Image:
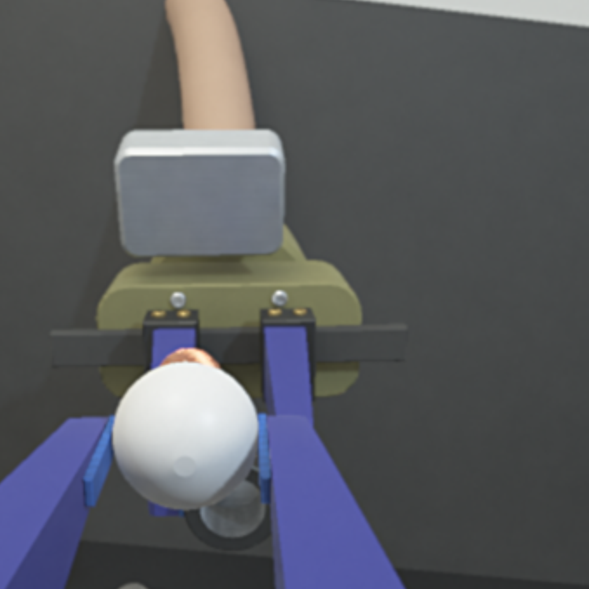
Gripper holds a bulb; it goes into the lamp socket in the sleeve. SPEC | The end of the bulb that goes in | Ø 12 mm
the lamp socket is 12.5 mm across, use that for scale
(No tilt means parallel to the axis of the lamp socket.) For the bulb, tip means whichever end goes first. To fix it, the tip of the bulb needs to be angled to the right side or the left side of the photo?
It needs to be angled to the right side.
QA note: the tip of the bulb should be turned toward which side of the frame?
Right
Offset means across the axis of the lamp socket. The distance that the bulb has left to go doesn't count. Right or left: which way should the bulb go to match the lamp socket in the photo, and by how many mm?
Right, 9 mm
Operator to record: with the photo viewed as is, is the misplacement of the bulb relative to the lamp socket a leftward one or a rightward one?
Leftward
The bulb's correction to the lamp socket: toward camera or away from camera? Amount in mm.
Away from camera, 27 mm.
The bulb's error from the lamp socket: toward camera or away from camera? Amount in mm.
Toward camera, 27 mm.
